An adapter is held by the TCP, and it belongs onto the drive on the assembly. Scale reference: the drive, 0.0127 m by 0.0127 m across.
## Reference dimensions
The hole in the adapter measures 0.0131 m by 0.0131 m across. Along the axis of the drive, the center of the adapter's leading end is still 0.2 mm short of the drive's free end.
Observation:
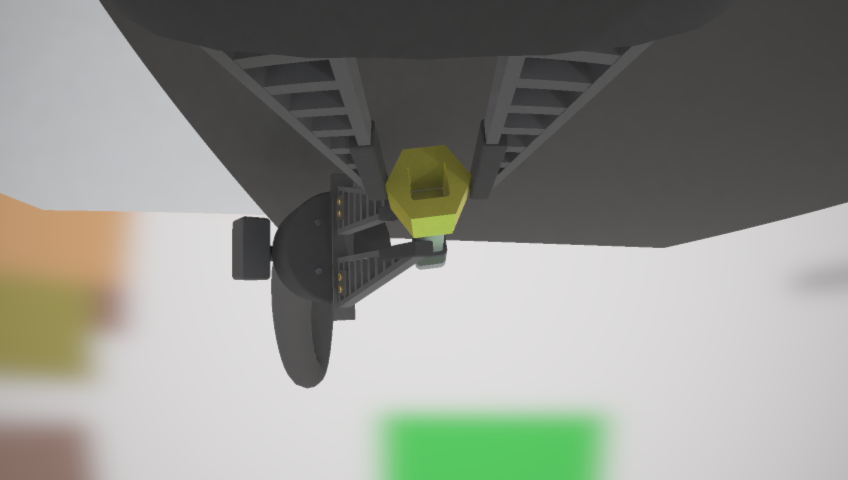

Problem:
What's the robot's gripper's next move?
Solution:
It's lined up and straight, so guide it straight on.
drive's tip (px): [428, 204]
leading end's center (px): [428, 204]
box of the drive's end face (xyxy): [411, 188, 446, 221]
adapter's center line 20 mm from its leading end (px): [428, 185]
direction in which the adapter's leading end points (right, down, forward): [0.01, 0.26, 0.97]
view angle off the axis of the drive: 19.9 degrees
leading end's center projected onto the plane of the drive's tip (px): [428, 204]
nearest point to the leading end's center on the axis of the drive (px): [428, 204]
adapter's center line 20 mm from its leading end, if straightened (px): [428, 185]
